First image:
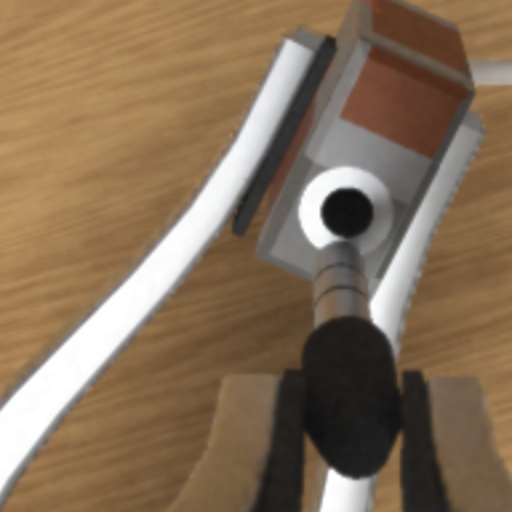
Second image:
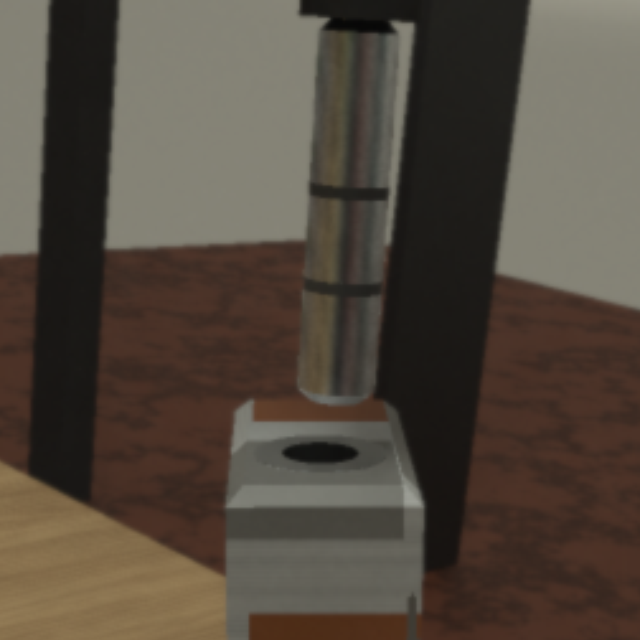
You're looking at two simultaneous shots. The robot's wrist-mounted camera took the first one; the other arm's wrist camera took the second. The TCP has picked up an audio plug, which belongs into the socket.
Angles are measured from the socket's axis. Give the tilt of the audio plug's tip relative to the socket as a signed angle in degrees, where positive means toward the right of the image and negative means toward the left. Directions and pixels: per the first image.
-3°

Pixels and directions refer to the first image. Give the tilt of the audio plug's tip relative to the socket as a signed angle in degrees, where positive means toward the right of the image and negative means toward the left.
-3°

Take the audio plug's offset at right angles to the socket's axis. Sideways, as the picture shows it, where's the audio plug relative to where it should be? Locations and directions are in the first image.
Too far left

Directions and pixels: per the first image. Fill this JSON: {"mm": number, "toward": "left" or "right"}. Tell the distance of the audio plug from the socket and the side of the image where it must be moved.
{"mm": 0.7, "toward": "right"}

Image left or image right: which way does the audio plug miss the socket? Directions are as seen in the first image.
Image left

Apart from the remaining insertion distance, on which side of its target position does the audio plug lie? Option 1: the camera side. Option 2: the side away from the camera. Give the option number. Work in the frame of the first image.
2

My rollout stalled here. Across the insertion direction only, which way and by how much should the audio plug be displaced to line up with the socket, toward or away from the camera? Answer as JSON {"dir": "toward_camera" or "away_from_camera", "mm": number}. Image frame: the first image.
{"dir": "toward_camera", "mm": 4.7}
